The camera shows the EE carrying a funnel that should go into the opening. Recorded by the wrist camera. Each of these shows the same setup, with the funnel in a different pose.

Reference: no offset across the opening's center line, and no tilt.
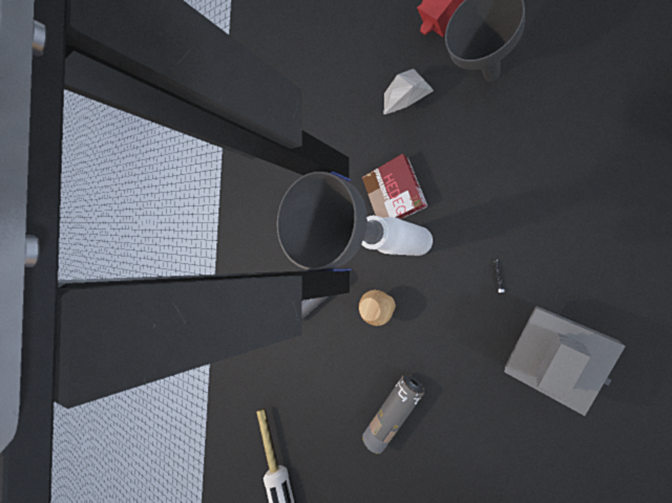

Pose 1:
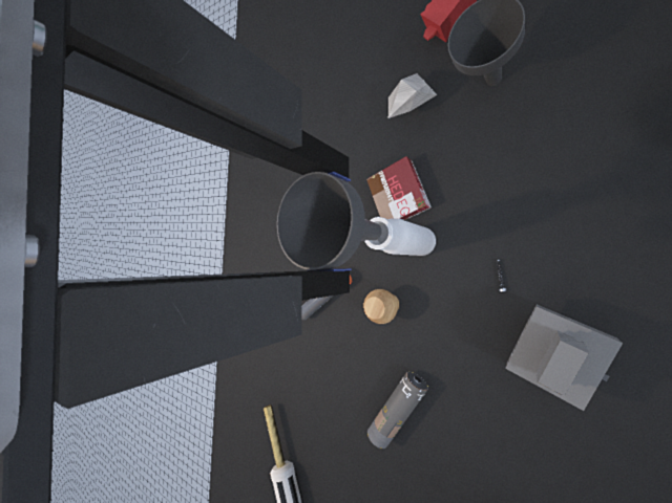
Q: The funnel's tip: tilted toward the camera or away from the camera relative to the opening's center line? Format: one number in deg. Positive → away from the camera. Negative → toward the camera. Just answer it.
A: -2.1
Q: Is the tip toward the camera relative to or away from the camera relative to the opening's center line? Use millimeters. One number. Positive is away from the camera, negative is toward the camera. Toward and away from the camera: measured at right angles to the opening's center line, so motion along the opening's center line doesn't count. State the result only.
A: -2.0
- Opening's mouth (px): (377, 233)
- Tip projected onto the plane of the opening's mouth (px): (380, 232)

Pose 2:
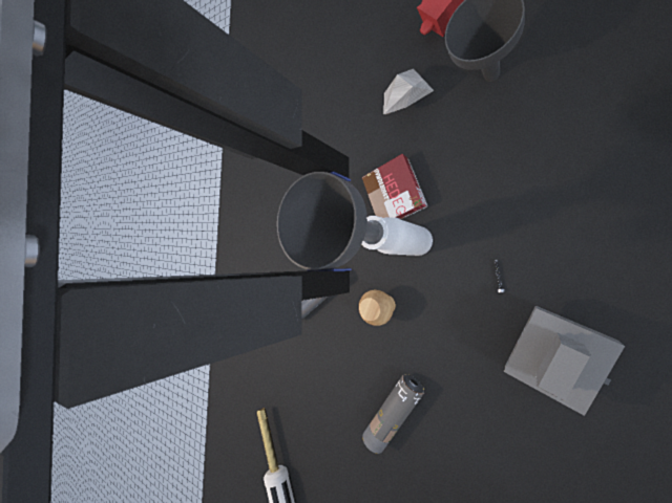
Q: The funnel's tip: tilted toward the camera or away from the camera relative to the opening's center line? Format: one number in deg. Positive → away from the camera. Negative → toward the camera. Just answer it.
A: 0.0
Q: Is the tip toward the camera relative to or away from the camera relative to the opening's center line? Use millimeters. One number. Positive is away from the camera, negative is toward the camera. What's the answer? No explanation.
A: -0.1
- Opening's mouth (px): (372, 232)
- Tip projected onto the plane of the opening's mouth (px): (372, 232)

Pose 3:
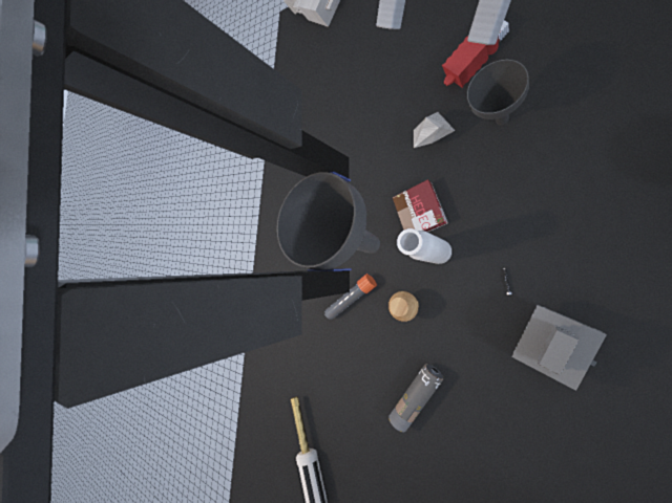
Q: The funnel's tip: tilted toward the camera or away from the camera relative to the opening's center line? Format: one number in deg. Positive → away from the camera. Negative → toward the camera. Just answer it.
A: -2.0
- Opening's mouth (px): (409, 241)
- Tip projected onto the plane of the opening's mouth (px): (408, 253)
